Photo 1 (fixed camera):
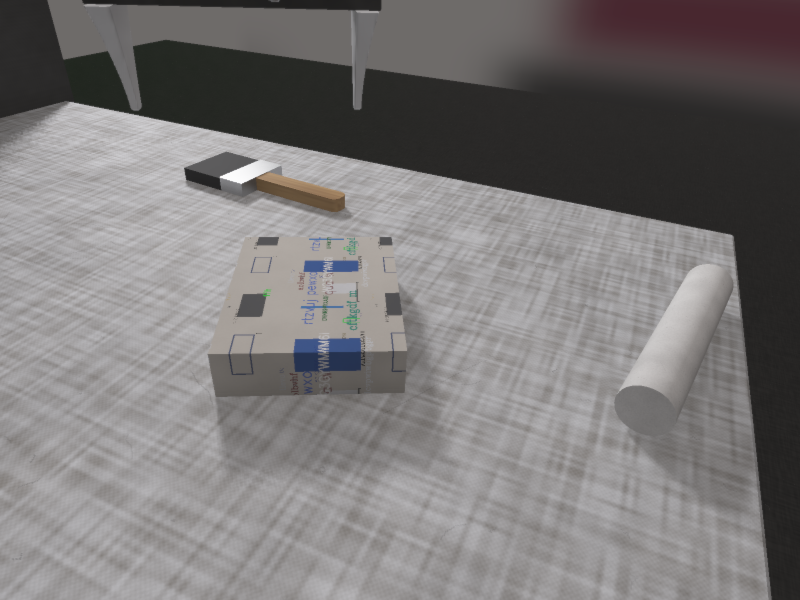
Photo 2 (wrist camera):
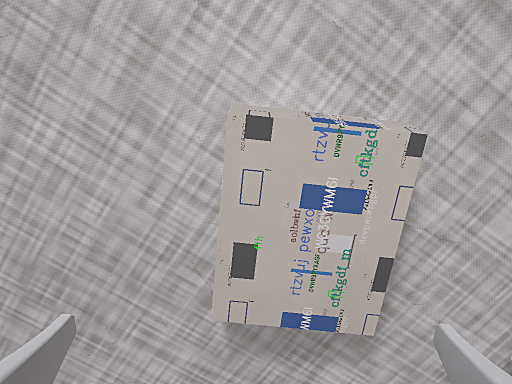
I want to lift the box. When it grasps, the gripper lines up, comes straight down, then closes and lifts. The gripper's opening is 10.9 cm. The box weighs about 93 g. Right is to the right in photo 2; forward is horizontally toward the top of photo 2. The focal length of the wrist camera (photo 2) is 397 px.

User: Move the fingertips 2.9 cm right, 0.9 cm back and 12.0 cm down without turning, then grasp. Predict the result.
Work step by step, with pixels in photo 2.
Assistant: Open fingertips: [214, 199] and [398, 203]
Their height above the table: 0.8 cm
Way in: clear.
The fingers overlap it by 2.1 cm from their tips.
Width at the pads: 10.1 cm
Once gripped, the pads press on it about 5° from head-on.
Weight: about 93 g
Center of mass: [305, 224], 1.3 cm horizontally from the middle of where it's gripped
The pads can hold that.
Answer: It's held firmly, and lifts cleanly.

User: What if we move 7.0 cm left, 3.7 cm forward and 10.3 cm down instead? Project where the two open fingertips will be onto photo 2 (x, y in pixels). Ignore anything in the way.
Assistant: [15, 129] and [227, 134]

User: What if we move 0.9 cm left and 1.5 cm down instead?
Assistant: [68, 294] and [390, 302]

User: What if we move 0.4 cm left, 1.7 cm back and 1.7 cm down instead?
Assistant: [92, 329] and [394, 337]

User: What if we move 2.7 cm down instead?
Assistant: [107, 273] and [404, 281]
